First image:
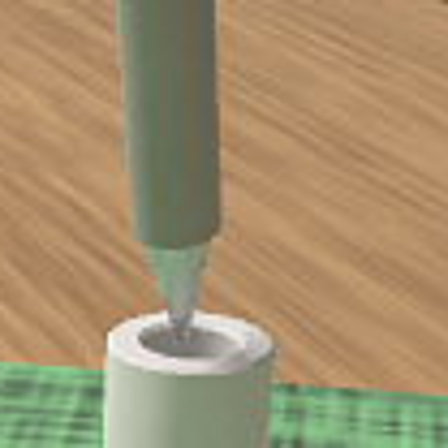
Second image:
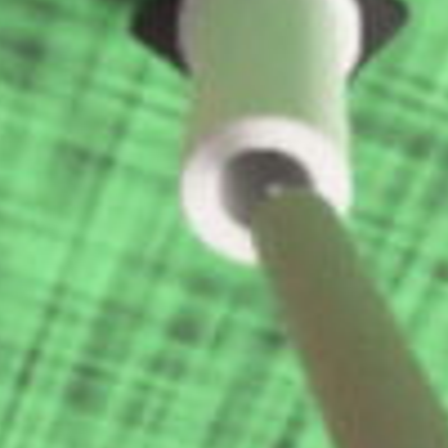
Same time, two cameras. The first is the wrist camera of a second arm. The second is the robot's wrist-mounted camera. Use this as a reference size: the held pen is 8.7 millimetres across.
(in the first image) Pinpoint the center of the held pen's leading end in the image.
[182, 340]
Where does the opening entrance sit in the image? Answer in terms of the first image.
[191, 339]
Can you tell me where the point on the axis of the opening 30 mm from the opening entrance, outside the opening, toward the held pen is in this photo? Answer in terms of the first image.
[211, 29]
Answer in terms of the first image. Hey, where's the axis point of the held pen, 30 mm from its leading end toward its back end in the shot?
[167, 53]
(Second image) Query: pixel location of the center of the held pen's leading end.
[275, 188]
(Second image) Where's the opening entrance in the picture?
[264, 193]
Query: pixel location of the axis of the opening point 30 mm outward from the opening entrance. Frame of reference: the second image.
[259, 365]
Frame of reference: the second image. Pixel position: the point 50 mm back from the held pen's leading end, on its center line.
[376, 402]
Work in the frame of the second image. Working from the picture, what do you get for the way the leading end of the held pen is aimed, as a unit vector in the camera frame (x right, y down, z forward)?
[-0.28, -0.38, 0.88]
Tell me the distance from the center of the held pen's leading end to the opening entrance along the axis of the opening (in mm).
0.3 mm
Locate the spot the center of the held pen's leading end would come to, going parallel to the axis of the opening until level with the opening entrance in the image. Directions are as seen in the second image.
[275, 187]
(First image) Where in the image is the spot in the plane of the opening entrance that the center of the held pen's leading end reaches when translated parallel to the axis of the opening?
[182, 343]
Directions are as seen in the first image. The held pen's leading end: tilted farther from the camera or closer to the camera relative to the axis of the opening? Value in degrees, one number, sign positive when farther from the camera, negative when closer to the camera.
13
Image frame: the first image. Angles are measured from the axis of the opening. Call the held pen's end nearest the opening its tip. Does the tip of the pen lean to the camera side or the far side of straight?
It leans to the far side, by 13°.
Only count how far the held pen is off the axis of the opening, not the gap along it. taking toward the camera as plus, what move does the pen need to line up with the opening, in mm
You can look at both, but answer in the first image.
-1.0 mm
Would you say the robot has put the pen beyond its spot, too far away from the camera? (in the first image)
No
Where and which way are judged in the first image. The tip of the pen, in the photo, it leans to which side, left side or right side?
right
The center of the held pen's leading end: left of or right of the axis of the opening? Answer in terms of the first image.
left
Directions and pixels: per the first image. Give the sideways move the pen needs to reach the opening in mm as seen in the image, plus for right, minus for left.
+0.8 mm
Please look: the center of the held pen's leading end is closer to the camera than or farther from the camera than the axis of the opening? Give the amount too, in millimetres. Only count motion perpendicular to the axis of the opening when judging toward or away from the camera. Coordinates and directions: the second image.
closer, 0.7 mm
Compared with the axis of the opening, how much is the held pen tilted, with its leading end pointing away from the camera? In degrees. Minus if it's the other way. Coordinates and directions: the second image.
11
